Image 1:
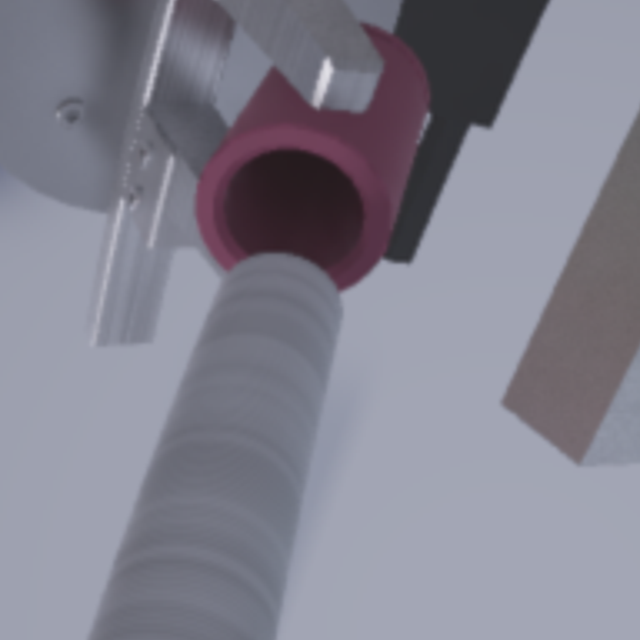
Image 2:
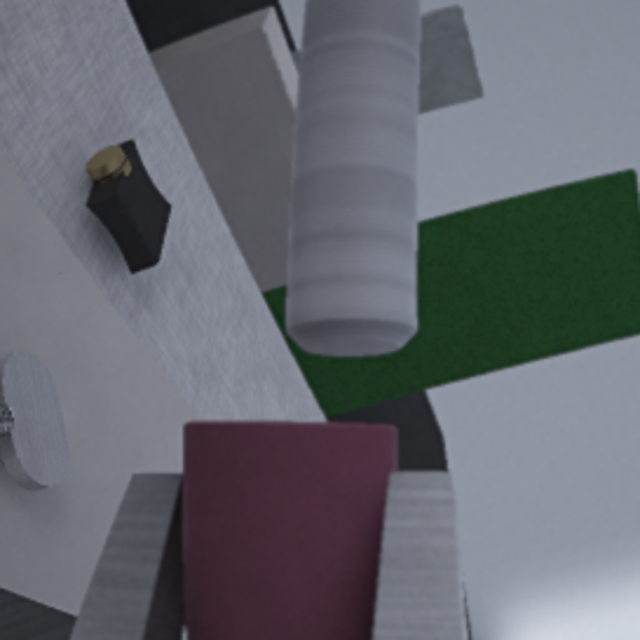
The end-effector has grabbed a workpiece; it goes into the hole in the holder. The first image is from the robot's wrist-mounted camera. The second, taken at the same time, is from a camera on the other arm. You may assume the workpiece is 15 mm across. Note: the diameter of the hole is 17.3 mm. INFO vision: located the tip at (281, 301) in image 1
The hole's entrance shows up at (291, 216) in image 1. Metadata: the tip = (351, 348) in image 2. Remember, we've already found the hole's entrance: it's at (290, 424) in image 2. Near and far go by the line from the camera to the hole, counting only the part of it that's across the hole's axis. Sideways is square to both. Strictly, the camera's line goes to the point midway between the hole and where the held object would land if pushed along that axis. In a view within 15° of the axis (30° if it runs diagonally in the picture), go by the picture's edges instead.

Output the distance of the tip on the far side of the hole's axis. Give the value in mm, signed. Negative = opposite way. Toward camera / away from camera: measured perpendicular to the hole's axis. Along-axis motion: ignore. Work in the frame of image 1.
6.1

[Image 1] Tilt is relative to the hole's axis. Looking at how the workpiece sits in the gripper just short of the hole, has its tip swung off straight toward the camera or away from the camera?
Its tip has swung 3° away from the camera.

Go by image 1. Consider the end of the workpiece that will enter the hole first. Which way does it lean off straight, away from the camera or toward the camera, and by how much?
Away from the camera, 3°

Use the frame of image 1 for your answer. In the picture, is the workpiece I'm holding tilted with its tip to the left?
Yes
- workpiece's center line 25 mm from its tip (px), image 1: (242, 427)
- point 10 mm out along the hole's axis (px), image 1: (273, 257)
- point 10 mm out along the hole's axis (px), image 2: (293, 335)
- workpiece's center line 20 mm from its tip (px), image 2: (354, 183)
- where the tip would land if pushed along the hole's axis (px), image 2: (348, 425)
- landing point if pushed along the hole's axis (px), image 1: (296, 264)

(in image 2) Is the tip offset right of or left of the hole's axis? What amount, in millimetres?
6.7 mm right

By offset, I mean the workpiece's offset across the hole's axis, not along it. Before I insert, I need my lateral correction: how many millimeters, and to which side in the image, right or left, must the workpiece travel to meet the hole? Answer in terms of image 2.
6.7 mm, left
